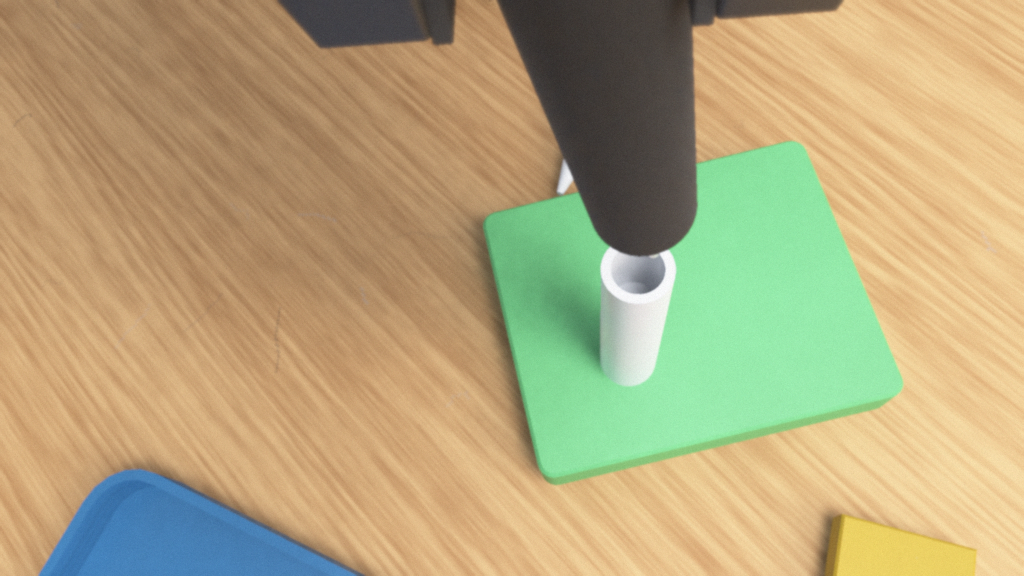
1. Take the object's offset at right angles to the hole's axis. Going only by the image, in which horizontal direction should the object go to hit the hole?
Leftward
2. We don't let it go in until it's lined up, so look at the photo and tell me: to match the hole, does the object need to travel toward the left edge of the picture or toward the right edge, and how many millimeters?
Toward the left edge, 2 mm
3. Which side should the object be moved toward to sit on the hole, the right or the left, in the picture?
left
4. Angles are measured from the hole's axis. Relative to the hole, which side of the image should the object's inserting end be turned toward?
Left
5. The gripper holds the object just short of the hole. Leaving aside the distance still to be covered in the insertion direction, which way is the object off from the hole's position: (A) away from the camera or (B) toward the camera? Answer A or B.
B
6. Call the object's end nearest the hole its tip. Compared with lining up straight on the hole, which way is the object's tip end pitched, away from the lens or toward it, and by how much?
Away from the lens, 9°
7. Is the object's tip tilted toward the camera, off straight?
No.
